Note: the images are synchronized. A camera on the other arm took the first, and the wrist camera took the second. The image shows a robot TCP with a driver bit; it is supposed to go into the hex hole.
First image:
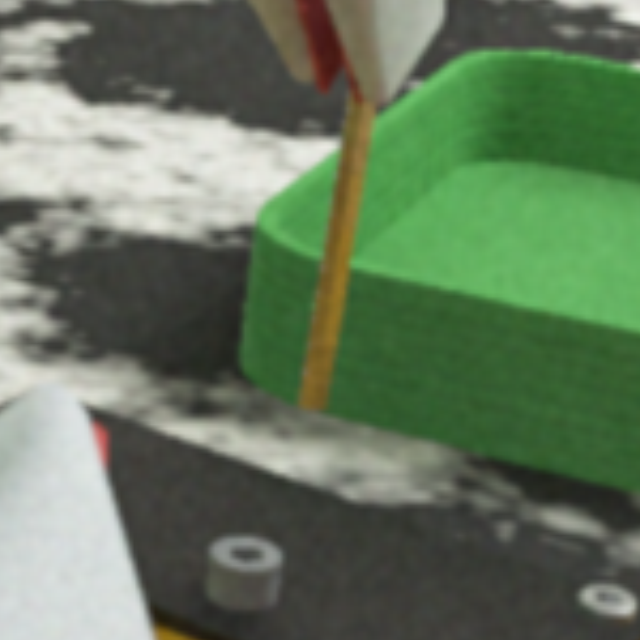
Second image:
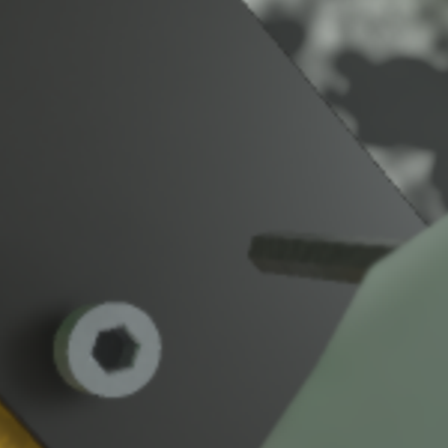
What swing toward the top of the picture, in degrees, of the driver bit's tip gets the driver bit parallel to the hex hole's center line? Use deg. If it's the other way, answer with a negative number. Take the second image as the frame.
-3

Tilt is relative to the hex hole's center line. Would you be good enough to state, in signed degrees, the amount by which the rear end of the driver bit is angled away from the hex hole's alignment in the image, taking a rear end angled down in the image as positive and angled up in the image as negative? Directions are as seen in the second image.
+3°

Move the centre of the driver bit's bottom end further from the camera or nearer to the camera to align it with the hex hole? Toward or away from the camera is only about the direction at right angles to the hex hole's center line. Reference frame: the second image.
nearer

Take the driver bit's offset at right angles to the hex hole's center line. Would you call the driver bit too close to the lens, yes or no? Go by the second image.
No

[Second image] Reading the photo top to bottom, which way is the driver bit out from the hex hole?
Toward the top

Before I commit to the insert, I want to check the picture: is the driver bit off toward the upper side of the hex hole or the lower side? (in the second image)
It's off toward the upper side in the picture.
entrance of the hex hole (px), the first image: [246, 553]
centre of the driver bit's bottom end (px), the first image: [311, 405]
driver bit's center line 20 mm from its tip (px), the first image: [338, 246]
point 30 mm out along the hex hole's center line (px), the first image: [274, 308]
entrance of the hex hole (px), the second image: [114, 349]
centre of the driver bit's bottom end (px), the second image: [265, 251]
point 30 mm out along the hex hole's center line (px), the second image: [223, 359]
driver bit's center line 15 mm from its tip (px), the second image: [336, 258]
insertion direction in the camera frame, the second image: [-0.45, 0.10, 0.89]
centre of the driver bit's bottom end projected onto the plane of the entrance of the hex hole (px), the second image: [210, 255]
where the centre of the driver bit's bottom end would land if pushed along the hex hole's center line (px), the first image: [297, 519]

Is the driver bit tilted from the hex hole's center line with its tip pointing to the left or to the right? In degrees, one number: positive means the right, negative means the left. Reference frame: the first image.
-2

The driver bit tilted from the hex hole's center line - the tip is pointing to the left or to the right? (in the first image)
left
